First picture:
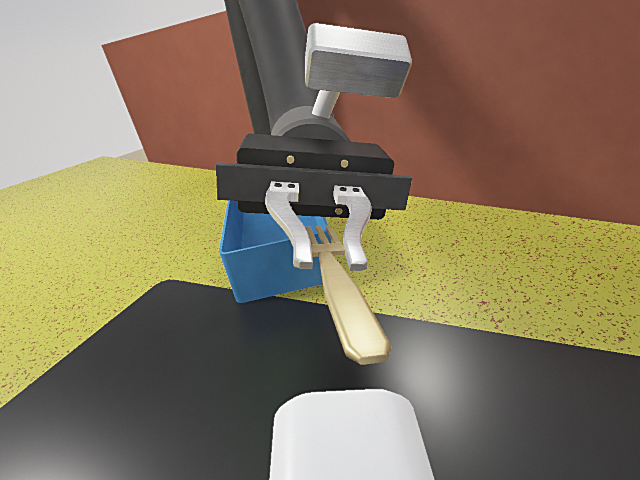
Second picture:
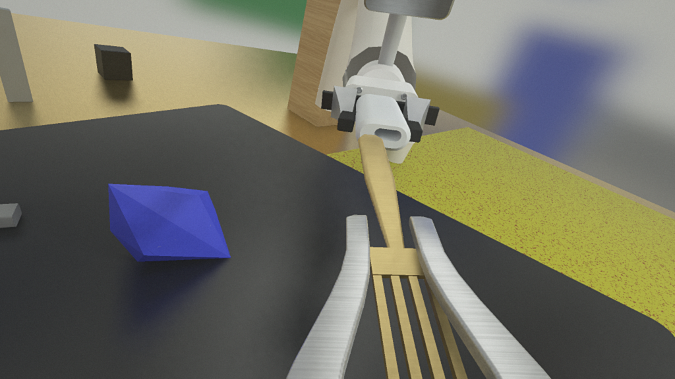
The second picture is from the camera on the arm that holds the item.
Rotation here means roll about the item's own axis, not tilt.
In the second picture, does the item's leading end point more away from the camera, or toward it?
away
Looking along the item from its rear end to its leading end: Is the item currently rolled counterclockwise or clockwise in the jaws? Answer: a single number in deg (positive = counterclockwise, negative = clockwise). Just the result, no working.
-5
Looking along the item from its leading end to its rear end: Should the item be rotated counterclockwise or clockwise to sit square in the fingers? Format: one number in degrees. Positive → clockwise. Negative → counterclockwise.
5
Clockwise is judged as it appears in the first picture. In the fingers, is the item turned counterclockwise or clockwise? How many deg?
counterclockwise, 5 degrees
